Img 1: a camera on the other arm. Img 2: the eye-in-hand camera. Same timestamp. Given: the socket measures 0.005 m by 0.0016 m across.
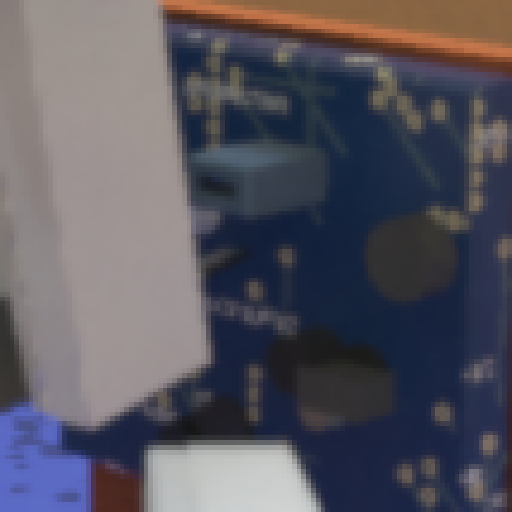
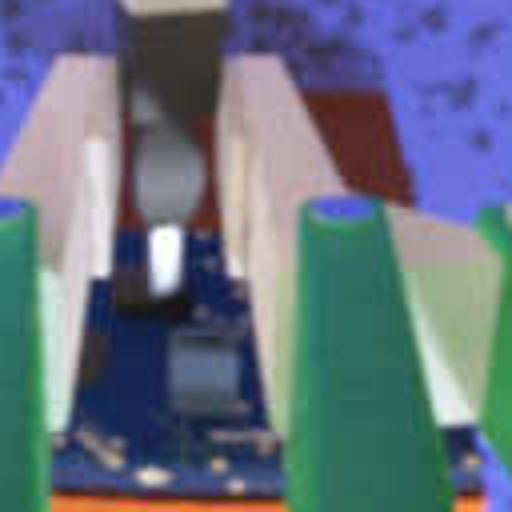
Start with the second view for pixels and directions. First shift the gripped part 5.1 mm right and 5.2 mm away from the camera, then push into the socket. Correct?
Not yet. That move goes the wrong way. Swing the gripped part's tail end 7 degrees towards the camera, pivoting on its tip. Twist it 18 degrees clockwise, as seen from its tail end. Move the gripped part 5.1 mm right and 5.2 mm towards the camera. Then slide it straight in.
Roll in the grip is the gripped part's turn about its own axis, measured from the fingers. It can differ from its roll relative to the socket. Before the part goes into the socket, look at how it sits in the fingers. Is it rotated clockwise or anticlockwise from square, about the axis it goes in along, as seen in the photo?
It's rotated anticlockwise from square.
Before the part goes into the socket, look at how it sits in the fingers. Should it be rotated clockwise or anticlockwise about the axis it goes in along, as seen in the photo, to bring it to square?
It should be rotated clockwise.
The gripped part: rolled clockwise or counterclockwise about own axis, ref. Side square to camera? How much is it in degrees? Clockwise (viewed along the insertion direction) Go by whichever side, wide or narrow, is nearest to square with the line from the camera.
Can't tell exactly from this view: somewhere between 7 degrees counterclockwise and 43 degrees counterclockwise. A closer look or another angle would help.
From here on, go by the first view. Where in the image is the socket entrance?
[214, 187]
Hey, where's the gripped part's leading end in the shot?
[233, 255]
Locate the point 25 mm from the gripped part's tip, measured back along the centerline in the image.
[31, 337]
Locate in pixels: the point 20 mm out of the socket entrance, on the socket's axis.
[56, 222]
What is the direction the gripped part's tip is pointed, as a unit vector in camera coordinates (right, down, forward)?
[0.74, -0.28, 0.62]
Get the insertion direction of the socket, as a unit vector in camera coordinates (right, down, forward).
[0.74, -0.17, 0.65]
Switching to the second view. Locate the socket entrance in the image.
[204, 339]
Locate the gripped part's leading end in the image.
[164, 294]
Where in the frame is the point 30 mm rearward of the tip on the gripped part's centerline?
[168, 74]
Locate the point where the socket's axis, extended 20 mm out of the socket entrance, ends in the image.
[209, 209]
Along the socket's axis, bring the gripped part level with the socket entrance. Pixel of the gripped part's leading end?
[164, 311]
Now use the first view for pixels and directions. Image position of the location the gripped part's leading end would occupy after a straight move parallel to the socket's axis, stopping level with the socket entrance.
[254, 250]
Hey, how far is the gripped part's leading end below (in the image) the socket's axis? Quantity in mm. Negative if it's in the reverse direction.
+6.5
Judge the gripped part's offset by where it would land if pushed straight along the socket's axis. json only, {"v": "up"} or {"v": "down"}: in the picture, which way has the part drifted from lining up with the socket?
{"v": "down"}
